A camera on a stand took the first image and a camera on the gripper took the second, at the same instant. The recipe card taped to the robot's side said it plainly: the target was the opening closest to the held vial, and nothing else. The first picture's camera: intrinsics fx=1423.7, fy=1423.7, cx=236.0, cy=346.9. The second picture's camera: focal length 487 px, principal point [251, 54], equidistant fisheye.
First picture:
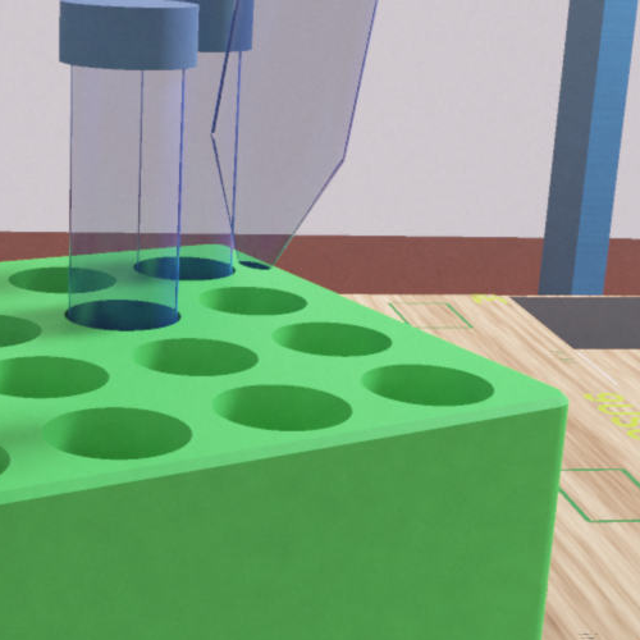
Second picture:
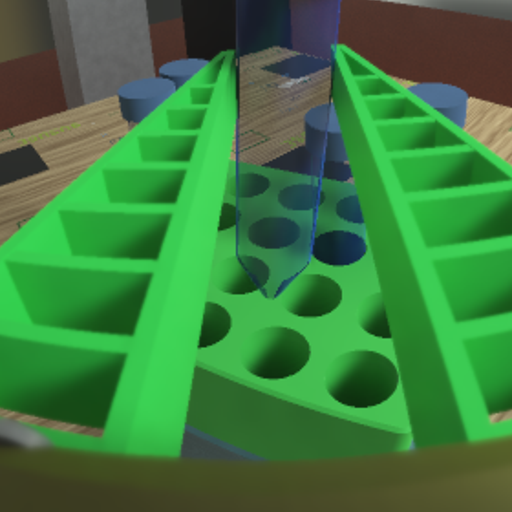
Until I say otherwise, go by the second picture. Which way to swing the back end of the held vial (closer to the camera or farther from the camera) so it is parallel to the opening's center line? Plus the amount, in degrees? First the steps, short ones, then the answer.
Tip at [270, 292]
50 mm back along its center line: [277, 200]
If it were straight, that would be at [263, 191]
The difference has a component of 9.2 px closer to the camera
At about 1.61 px/mm, that's 9.2 / 1.61 = 5.7 mm
Its back end leans asin(5.7 / 50) = 7° that way, so its tip points farther from the camera
Final answer: farther, 7 degrees
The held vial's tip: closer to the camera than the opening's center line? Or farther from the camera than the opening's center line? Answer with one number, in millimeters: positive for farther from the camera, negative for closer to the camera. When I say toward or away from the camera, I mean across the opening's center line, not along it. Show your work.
The second picture: tip at [270, 292], opening at [274, 351]
The first picture: tip at [254, 265], opening at [281, 406]
Let g be the gap along the axis, d the offset away from the second picture's camera, and s the offset to the right in the second picture
s ≈ 0.0 mm
In the second picture it looks 24.6 mm out along the axis: 0.61 g + 0.79 d = 24.6
In the first picture it looks 29.1 mm out along the axis: 0.94 g + 0.15 d + 0.29 s = 29.1
Solving: g = 29.6 mm, d = 8.3 mm
Final answer: 8.3
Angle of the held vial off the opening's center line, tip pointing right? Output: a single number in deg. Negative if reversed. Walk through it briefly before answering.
Tip at [270, 292]
50 mm back along its center line: [277, 200]
If it were straight, that would be at [263, 191]
The difference has a component of 13.0 px right
At about 2.94 px/mm, that's 13.0 / 2.94 = 4.4 mm
Its back end leans asin(4.4 / 50) = 5° that way, so its tip points left
Final answer: -5
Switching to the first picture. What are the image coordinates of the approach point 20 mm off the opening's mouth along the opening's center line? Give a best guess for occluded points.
[286, 315]
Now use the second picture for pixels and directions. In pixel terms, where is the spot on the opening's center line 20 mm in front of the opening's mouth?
[272, 322]
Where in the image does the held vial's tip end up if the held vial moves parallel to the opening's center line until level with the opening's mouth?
[273, 337]
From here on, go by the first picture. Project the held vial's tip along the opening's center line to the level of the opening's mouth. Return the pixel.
[248, 399]
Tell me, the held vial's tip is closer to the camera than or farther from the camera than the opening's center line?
farther
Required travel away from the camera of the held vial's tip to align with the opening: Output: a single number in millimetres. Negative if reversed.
-3.9
